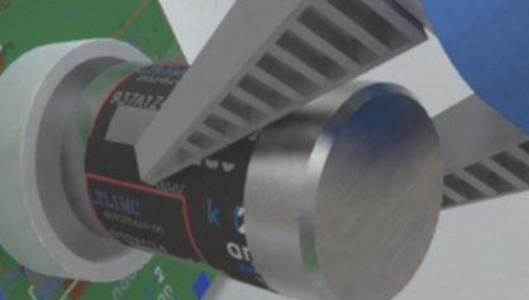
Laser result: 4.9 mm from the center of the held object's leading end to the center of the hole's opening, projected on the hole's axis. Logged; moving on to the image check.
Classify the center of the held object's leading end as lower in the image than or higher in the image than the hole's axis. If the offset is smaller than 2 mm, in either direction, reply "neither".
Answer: Higher

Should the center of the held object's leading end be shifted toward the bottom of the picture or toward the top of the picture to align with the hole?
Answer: Down

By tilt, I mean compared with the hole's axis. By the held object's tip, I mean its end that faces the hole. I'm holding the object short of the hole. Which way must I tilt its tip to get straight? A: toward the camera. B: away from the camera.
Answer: A

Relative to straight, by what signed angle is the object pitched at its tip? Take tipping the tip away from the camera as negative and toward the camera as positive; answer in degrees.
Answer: -6°

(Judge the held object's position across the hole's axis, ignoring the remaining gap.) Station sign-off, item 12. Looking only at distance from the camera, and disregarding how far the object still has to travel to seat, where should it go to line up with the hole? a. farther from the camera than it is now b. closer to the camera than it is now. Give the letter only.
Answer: b

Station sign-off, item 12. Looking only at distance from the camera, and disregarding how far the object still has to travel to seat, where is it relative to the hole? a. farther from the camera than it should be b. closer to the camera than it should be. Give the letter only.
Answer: a
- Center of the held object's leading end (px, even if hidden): [126, 150]
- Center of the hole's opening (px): [110, 160]
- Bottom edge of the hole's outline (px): [110, 264]
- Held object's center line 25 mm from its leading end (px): [192, 163]
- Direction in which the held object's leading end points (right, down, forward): [-0.59, -0.12, 0.80]
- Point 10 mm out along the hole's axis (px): [138, 160]
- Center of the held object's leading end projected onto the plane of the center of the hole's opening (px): [113, 150]
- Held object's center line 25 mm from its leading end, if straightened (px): [200, 151]
